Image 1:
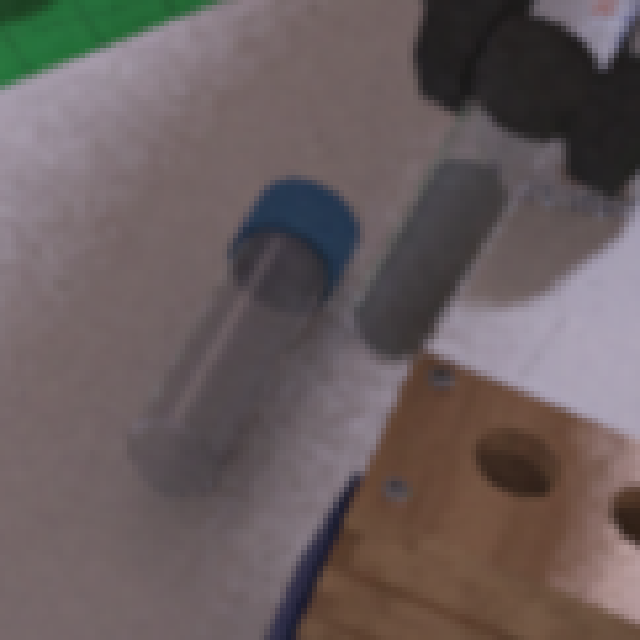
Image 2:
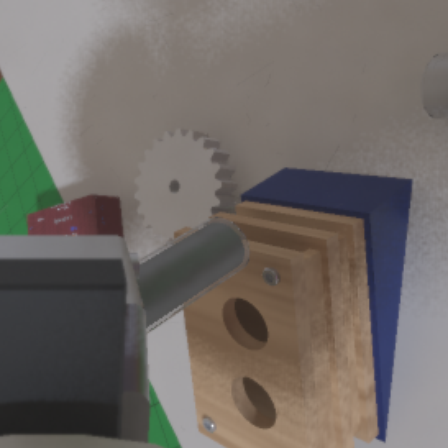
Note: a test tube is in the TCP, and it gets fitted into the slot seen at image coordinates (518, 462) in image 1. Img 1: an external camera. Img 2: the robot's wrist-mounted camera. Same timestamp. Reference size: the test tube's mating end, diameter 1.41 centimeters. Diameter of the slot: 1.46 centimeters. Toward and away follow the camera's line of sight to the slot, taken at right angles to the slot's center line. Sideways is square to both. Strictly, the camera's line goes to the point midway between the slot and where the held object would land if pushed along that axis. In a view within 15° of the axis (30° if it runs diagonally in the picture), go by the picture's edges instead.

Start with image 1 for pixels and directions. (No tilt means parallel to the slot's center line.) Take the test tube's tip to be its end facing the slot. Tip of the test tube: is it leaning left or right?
Left.
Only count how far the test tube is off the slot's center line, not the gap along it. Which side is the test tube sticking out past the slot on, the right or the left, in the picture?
left
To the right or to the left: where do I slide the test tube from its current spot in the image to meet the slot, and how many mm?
To the right, 27.4 mm
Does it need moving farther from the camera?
No.
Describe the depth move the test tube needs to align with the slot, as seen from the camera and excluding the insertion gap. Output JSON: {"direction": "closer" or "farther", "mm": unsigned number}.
{"direction": "closer", "mm": 5.0}
